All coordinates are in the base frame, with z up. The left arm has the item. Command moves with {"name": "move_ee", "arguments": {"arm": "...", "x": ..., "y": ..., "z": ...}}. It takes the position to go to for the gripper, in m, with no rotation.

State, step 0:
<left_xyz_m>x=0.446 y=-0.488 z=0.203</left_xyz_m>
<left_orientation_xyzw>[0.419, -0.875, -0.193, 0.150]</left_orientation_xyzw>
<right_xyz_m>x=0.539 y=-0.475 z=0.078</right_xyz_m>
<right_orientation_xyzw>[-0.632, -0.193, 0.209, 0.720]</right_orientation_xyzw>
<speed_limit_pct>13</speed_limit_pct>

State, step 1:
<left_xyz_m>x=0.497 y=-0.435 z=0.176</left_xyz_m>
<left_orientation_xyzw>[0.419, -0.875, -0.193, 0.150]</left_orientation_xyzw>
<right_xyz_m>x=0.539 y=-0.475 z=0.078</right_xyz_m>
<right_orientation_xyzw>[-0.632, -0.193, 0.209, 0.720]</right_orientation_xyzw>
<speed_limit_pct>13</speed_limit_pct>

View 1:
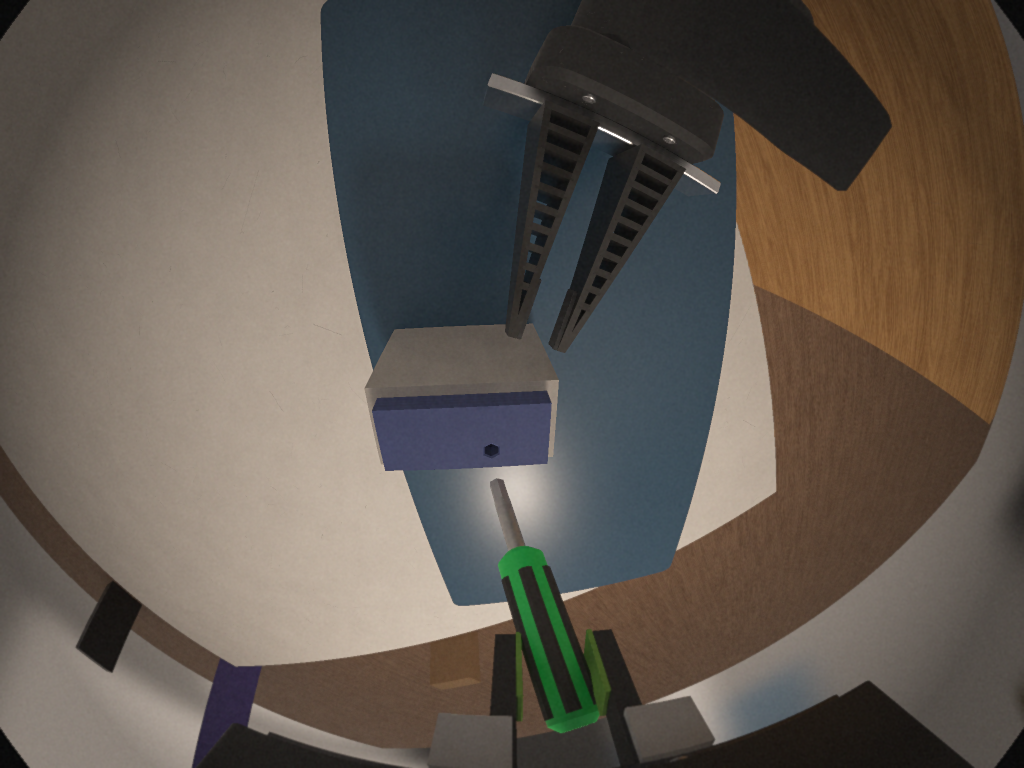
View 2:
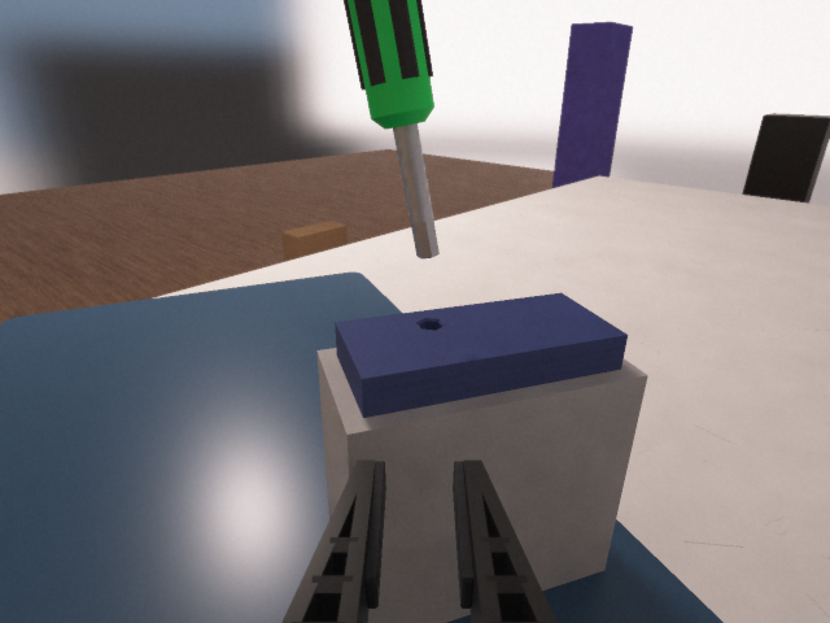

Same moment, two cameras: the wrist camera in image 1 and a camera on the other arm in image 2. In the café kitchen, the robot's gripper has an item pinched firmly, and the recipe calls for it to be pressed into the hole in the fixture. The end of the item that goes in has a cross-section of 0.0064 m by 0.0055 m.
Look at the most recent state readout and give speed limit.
13%
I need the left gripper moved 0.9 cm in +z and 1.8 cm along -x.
{"name": "move_ee", "arguments": {"arm": "left", "x": 0.479, "y": -0.435, "z": 0.185}}
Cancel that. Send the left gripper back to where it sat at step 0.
{"name": "move_ee", "arguments": {"arm": "left", "x": 0.446, "y": -0.488, "z": 0.203}}
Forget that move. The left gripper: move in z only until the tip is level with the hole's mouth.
{"name": "move_ee", "arguments": {"arm": "left", "x": 0.497, "y": -0.435, "z": 0.156}}
